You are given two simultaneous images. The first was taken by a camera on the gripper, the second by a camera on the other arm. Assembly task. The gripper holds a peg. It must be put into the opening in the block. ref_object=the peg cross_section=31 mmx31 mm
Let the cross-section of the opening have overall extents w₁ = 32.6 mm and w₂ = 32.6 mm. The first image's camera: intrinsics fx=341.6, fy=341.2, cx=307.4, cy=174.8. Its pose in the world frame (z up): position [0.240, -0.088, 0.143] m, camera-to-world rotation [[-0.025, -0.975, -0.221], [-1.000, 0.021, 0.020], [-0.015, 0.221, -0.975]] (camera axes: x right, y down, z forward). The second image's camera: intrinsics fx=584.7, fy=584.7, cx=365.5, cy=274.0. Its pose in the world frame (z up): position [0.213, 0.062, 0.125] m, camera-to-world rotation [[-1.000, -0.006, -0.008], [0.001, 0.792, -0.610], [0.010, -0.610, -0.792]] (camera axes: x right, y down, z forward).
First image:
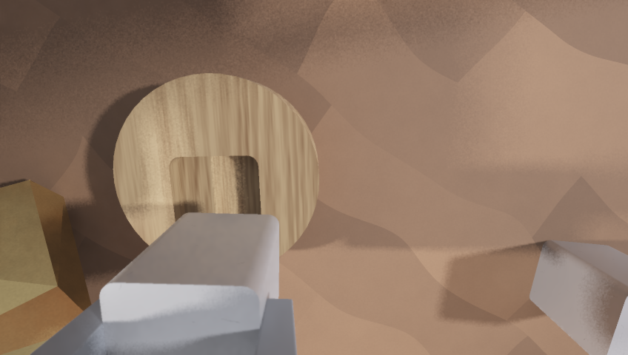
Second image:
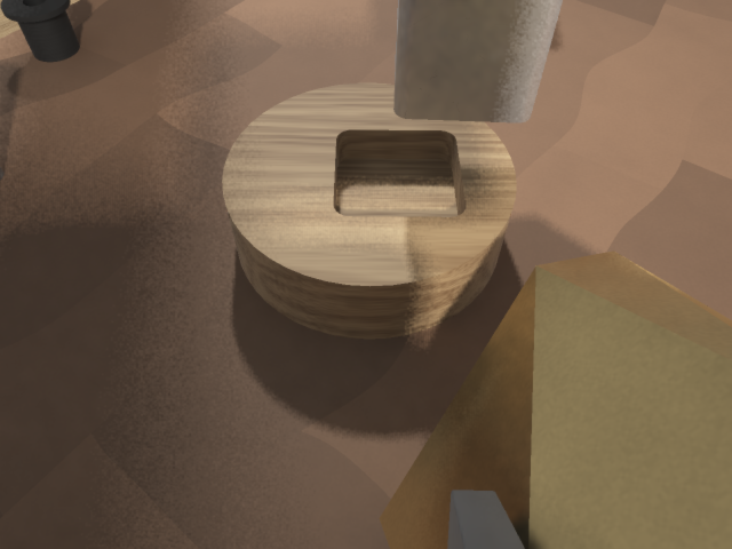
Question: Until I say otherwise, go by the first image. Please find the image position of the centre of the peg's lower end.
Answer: x=230, y=259
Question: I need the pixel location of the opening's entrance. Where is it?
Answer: x=216, y=199
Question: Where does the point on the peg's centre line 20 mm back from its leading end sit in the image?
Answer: x=212, y=294
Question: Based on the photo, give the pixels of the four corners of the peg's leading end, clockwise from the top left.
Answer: x=179, y=212, x=279, y=214, x=278, y=304, x=184, y=301
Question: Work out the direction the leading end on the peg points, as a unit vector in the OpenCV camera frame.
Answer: [0.01, -0.22, 0.98]
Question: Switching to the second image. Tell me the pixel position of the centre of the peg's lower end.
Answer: x=459, y=80
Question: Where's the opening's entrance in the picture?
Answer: x=397, y=170
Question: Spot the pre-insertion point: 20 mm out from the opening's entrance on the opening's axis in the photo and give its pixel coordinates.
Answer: x=402, y=105
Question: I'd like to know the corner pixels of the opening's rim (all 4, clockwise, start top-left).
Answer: x=336, y=129, x=455, y=130, x=467, y=217, x=332, y=216
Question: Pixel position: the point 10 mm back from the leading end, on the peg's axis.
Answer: x=465, y=41
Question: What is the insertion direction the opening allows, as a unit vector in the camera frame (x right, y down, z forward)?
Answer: [-0.01, 0.61, 0.79]
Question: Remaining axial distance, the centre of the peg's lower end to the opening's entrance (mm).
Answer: 21 mm
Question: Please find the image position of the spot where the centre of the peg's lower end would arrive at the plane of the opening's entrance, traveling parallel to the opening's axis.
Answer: x=448, y=147
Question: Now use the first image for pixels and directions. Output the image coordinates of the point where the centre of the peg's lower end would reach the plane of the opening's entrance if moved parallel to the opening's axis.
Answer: x=243, y=234
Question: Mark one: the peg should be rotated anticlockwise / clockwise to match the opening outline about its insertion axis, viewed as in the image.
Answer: anticlockwise
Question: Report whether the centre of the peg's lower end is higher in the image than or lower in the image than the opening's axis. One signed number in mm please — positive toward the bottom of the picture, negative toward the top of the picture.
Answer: +14
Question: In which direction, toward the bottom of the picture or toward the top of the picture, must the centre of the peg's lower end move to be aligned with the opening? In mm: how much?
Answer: 14 mm up
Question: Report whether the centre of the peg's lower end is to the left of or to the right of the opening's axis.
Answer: Right
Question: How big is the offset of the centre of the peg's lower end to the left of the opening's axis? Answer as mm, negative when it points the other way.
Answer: -9
